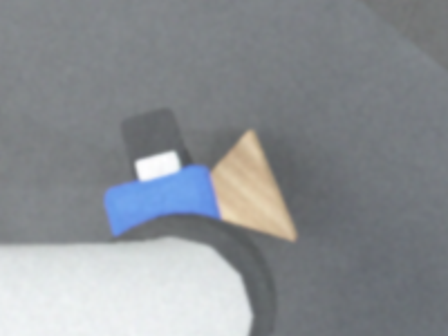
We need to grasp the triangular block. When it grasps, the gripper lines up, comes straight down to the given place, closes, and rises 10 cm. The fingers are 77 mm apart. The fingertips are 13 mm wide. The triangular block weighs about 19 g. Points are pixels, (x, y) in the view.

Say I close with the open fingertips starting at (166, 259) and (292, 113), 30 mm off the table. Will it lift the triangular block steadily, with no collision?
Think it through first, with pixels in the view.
Way in: clear.
The fingers overlap it by 8 mm from their tips.
Width at the pads: 35 mm
Once gripped, the pads press on it about 25° from head-on.
Weight: about 19 g
Center of mass: (244, 191), 6 mm horizontally from the middle of where it's gripped
The pads can hold that.
Answer: Yes
